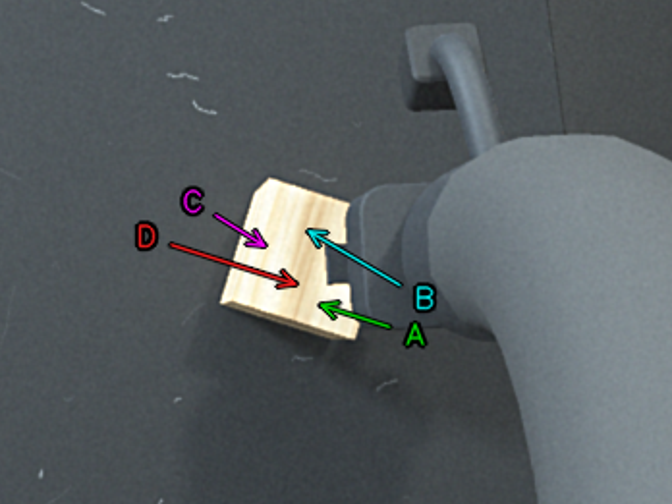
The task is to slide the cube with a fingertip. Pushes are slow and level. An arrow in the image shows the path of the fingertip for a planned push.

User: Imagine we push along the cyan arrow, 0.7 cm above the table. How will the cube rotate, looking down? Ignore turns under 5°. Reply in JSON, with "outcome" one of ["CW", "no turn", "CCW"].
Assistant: {"outcome": "CCW"}

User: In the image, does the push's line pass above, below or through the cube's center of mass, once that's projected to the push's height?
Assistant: Above it

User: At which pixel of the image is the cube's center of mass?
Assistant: [302, 262]

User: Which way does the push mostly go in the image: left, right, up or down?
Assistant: left
